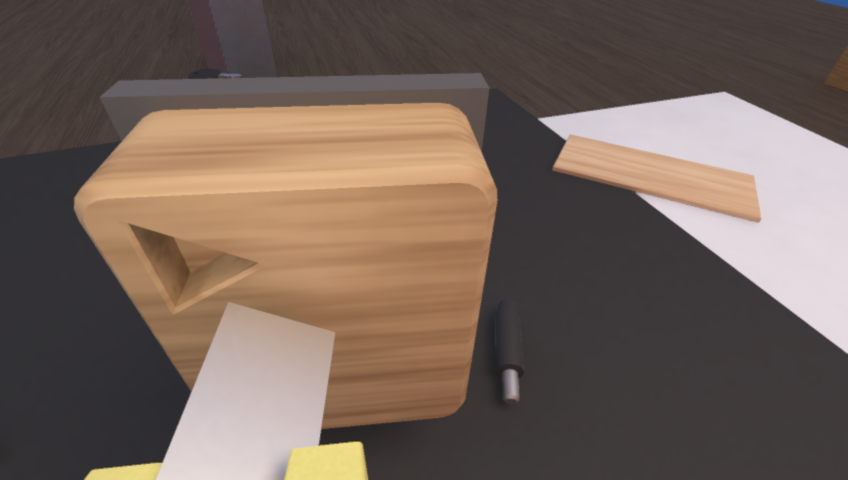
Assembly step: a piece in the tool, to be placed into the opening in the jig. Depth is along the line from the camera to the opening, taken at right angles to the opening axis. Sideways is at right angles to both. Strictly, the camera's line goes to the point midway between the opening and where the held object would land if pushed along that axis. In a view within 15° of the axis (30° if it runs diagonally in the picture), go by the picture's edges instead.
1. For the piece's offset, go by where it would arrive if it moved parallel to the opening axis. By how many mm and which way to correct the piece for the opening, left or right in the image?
17 mm left

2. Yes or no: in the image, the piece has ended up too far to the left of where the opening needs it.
No

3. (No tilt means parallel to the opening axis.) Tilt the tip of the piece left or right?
Left

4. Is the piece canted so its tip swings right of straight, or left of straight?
Right

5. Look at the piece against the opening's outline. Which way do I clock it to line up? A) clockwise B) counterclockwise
A

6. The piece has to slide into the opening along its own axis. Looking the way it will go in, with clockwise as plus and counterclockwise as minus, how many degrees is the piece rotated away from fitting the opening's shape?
-2°

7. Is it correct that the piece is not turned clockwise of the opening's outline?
Yes

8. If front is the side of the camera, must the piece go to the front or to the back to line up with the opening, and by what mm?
To the front, 6 mm.

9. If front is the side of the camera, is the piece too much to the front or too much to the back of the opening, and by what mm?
Too much to the back, 6 mm.
